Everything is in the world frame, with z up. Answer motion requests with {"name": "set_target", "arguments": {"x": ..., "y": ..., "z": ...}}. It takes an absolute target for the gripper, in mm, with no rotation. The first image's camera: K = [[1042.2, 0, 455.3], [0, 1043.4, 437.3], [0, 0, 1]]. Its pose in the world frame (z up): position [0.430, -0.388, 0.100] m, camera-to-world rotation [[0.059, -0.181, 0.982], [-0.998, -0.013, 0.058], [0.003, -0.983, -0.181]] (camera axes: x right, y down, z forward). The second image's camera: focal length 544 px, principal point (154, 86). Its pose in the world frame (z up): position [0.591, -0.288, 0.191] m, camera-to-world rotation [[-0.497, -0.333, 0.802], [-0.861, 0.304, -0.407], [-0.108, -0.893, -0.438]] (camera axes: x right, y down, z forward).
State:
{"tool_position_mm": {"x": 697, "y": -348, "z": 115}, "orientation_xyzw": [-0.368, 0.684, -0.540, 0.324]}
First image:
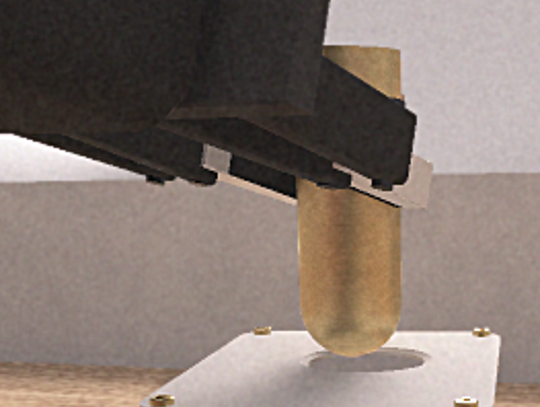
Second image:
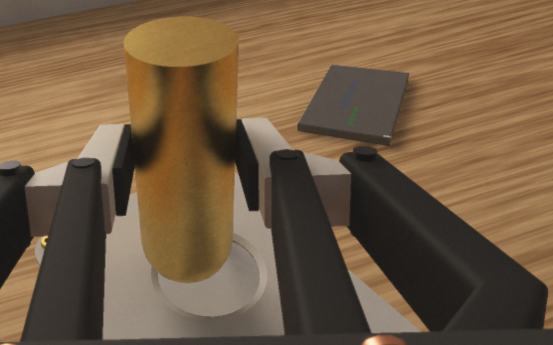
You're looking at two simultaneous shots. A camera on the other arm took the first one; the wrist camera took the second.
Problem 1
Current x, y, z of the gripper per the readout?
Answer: {"x": 697, "y": -348, "z": 115}
